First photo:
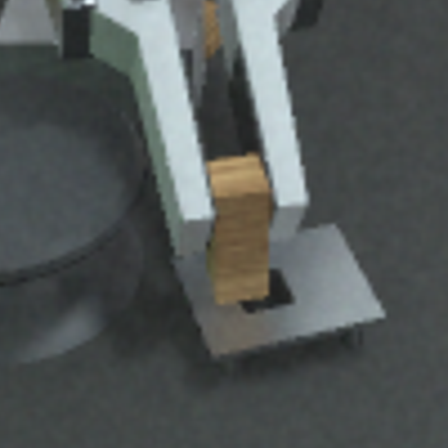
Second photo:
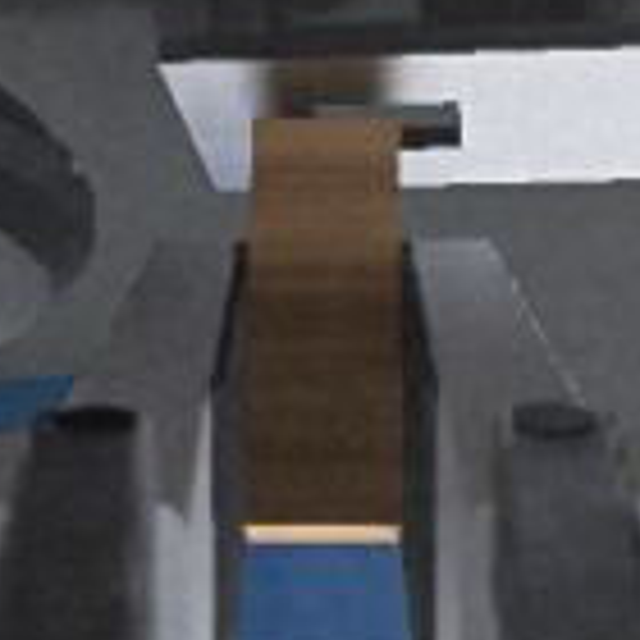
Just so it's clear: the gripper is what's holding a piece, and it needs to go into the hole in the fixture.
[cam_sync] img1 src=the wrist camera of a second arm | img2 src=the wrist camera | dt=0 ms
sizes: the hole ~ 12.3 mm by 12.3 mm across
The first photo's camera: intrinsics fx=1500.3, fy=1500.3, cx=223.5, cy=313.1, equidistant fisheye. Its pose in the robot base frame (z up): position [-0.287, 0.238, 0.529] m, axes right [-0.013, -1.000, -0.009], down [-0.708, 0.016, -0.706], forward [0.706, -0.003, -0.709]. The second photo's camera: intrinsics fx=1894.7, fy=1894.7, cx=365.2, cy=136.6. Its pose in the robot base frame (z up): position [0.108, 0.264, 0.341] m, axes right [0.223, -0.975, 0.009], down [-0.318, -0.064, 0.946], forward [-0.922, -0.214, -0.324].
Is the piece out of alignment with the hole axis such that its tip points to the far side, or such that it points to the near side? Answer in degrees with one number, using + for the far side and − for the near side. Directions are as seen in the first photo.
1
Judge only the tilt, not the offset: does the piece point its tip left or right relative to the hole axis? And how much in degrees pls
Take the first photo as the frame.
0 degrees
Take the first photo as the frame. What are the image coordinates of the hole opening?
(262, 290)
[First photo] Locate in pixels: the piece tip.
(237, 281)
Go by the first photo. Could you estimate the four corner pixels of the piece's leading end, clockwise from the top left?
(206, 268), (256, 260), (268, 295), (217, 304)
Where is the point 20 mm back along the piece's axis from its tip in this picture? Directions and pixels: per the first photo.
(236, 218)
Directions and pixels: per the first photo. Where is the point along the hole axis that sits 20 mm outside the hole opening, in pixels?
(263, 226)
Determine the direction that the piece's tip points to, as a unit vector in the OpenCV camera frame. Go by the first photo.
[0.01, 0.69, 0.73]
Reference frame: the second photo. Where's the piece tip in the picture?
(325, 140)
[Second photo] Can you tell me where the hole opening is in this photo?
(389, 127)
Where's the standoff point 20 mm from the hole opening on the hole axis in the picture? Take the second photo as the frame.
(392, 358)
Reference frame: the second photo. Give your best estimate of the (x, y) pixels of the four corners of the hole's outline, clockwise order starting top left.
(310, 105), (460, 101), (462, 148), (323, 152)
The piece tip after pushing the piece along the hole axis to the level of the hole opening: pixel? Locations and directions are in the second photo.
(325, 119)
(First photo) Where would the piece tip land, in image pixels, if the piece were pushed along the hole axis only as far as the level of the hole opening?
(237, 287)
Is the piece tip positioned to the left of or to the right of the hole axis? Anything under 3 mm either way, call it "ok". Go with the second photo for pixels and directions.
left
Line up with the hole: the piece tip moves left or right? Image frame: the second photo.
right
